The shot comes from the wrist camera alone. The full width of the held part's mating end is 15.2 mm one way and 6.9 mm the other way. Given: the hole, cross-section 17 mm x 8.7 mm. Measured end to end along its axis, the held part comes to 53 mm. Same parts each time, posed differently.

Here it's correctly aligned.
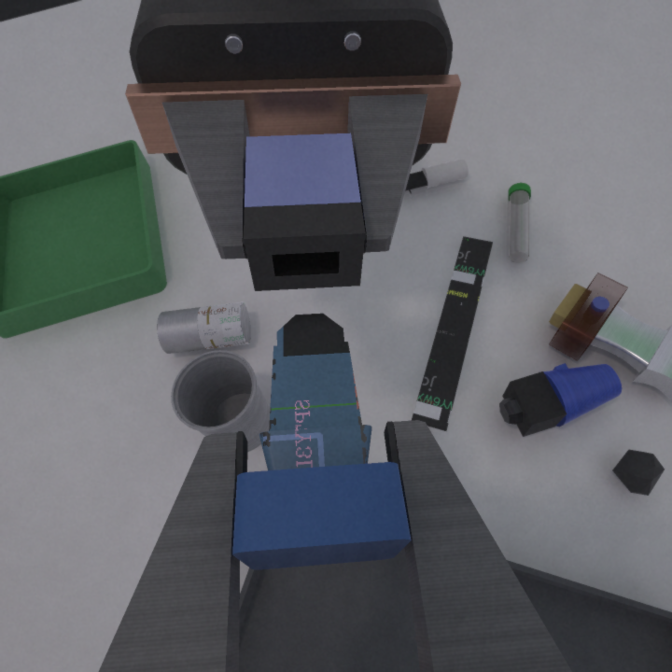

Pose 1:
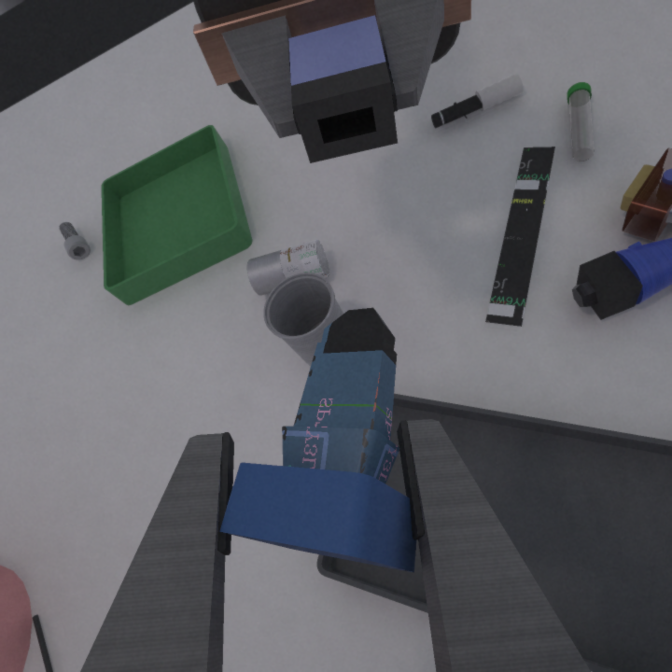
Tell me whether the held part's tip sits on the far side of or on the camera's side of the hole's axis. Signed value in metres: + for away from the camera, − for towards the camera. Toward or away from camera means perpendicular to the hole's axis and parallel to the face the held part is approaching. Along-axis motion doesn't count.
0.001
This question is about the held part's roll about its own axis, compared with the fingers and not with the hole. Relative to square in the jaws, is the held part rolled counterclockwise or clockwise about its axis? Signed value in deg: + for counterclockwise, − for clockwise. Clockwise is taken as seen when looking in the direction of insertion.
30
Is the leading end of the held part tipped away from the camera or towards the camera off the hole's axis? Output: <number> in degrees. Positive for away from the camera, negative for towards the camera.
-4
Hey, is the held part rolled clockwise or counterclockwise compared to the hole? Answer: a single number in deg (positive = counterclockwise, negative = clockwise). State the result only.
16
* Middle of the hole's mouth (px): (347, 125)
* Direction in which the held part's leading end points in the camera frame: [0.18, -0.88, 0.43]

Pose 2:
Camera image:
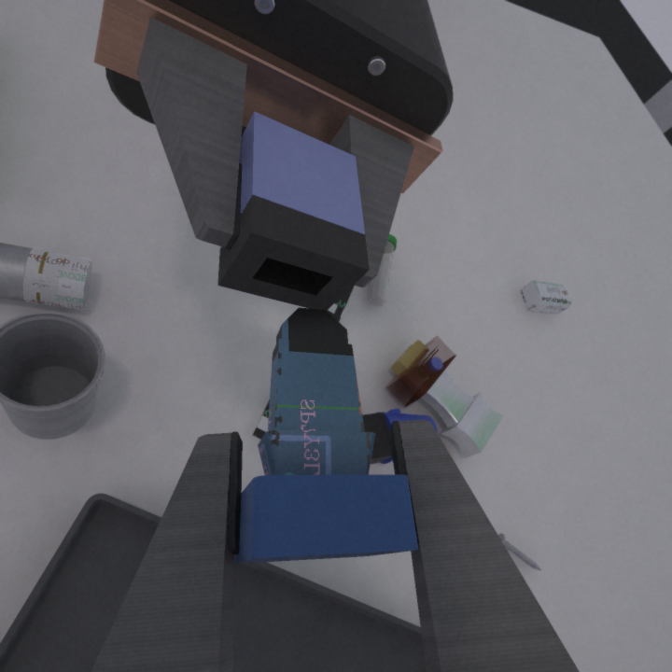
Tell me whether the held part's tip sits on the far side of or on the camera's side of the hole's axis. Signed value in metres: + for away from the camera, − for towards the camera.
0.004
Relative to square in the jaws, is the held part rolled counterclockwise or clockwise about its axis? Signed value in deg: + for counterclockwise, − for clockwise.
-16
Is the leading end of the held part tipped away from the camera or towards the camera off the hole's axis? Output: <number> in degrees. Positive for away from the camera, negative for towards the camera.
-3
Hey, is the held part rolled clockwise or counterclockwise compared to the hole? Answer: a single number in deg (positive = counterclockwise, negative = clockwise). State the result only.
14
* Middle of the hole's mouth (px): (293, 277)
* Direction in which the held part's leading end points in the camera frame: [-0.06, -0.90, 0.44]

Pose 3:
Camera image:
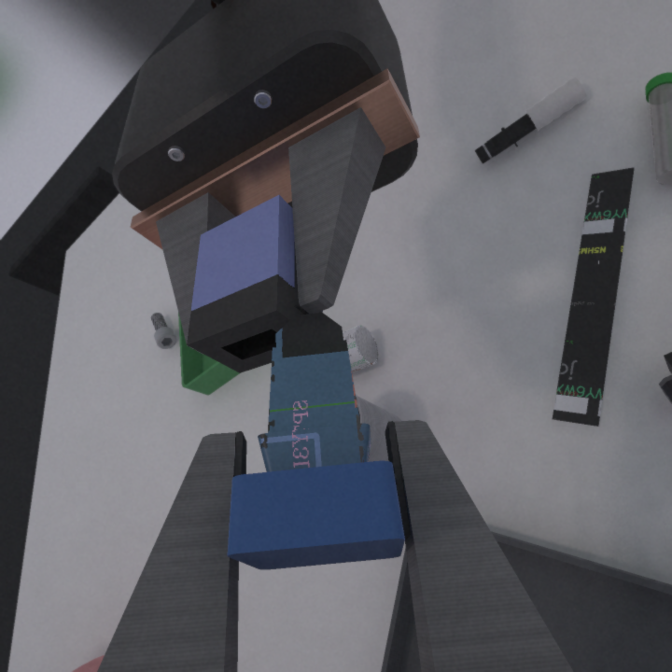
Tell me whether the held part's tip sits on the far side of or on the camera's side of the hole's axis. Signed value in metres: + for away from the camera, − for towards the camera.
-0.015
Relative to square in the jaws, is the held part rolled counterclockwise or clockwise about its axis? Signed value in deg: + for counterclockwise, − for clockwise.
6
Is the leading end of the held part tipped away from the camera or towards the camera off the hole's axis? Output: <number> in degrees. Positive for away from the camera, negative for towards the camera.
1
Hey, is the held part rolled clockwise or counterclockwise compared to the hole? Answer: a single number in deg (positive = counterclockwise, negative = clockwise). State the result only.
-26
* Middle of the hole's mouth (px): (256, 345)
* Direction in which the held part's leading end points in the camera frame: [-0.08, -0.86, 0.51]

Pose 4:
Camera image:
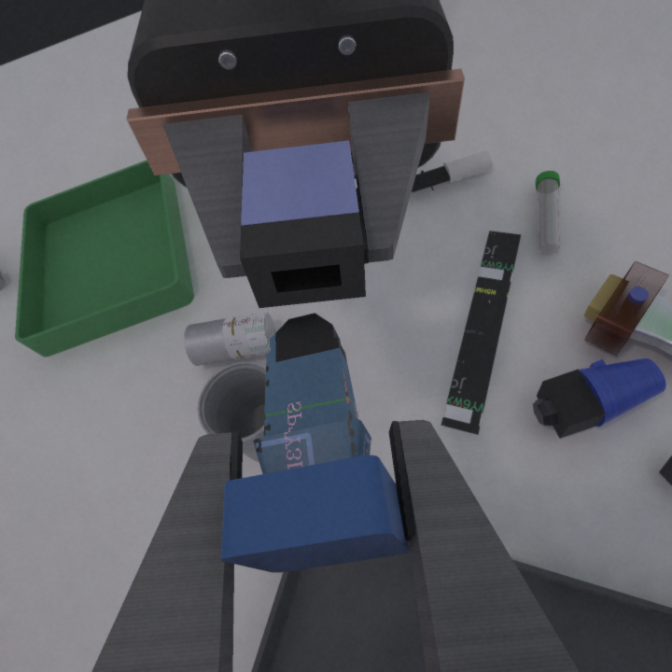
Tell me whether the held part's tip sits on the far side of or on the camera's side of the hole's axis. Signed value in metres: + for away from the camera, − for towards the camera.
0.001
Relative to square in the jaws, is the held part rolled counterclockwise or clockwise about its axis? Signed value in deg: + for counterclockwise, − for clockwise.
15
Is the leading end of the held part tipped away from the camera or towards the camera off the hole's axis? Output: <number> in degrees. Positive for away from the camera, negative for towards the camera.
1
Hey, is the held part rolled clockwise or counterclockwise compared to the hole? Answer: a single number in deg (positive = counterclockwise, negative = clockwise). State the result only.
10
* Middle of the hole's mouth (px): (307, 279)
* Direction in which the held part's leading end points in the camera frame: [-0.11, -0.84, 0.53]

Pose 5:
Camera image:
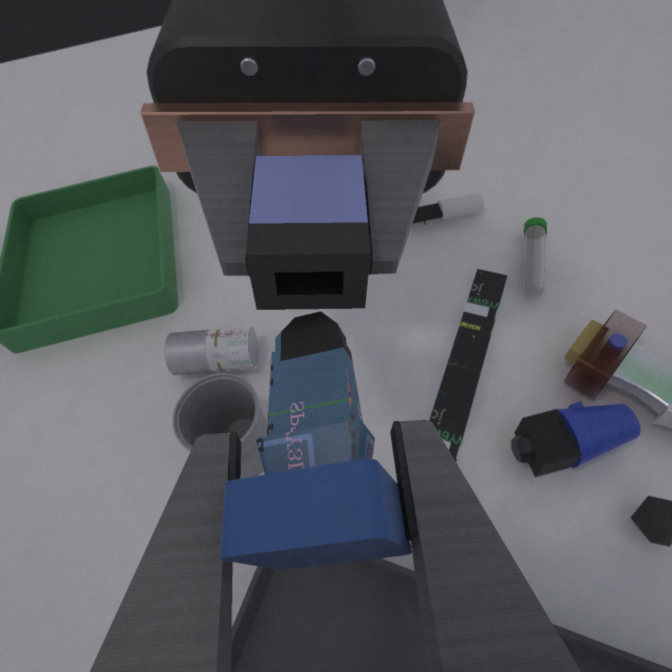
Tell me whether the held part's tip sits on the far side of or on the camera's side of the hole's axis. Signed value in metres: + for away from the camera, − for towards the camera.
0.001
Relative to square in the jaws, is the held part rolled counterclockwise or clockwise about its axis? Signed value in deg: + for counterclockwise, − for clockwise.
18
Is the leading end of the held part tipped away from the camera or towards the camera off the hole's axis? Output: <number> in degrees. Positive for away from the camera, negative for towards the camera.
-4
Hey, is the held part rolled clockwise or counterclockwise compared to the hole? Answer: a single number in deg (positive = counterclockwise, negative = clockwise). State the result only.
18
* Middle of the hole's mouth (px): (309, 283)
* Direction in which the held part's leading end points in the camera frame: [-0.08, -0.86, 0.51]

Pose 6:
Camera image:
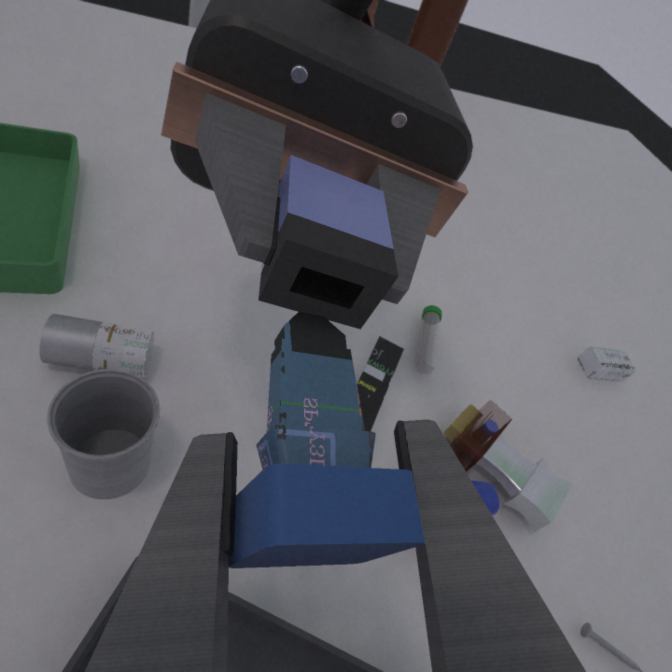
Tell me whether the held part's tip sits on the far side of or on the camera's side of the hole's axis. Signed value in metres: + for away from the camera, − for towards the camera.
0.001
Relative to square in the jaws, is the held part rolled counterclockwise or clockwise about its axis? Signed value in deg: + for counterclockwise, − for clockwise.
-23
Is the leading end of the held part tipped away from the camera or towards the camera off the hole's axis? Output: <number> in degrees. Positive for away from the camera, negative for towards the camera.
-10
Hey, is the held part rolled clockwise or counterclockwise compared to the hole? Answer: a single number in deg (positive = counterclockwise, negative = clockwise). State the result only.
0
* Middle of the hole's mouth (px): (327, 288)
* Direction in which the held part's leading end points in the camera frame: [-0.08, -0.86, 0.51]

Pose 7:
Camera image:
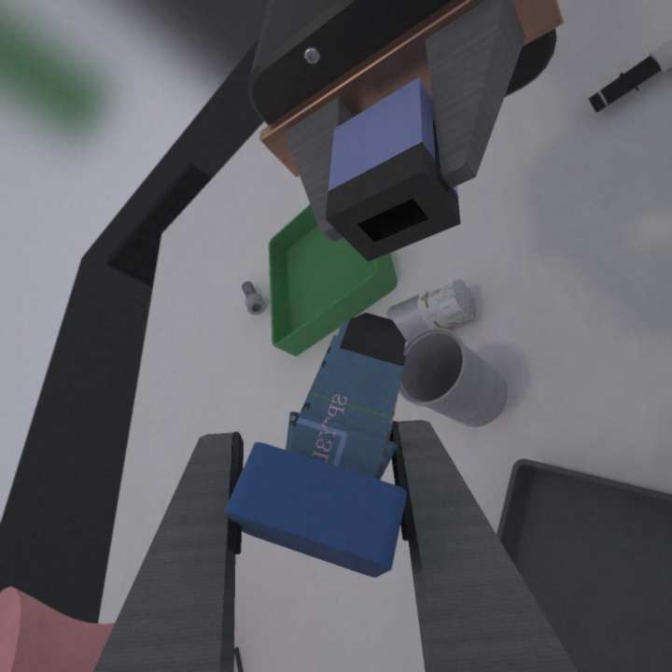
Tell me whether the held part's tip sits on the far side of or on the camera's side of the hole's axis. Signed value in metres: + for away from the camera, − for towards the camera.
0.002
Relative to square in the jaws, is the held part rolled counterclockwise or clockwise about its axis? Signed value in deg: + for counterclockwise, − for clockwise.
-1
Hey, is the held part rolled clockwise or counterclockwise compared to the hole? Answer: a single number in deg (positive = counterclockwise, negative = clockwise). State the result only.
-39
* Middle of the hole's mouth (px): (392, 221)
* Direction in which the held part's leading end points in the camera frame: [0.29, -0.83, 0.48]
